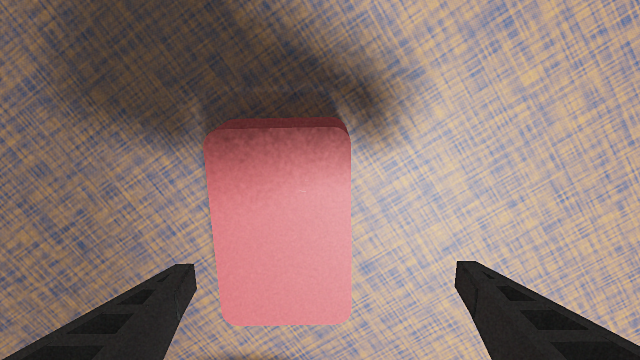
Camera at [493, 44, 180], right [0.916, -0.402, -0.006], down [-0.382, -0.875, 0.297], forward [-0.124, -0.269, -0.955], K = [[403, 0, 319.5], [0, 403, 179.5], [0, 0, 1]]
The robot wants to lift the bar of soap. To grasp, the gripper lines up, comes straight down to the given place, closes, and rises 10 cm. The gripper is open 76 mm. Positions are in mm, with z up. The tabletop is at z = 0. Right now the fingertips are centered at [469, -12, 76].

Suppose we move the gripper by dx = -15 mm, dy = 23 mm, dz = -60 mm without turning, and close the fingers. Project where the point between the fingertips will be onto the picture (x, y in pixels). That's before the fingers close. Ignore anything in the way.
[269, 169]

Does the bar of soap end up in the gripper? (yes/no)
yes
